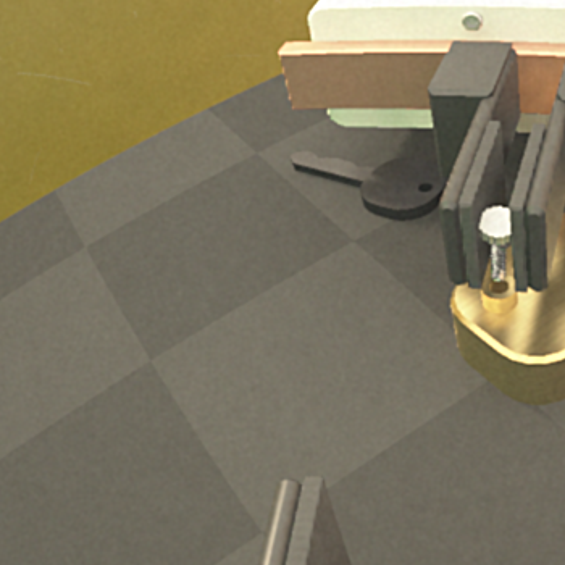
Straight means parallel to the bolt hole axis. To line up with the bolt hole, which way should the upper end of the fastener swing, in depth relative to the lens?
Away from the lens

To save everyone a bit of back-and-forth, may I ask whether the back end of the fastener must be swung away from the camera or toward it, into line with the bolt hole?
Away

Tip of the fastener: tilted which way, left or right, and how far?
2.6° to the left

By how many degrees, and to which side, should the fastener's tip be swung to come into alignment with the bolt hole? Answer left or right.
2.6 degrees, right
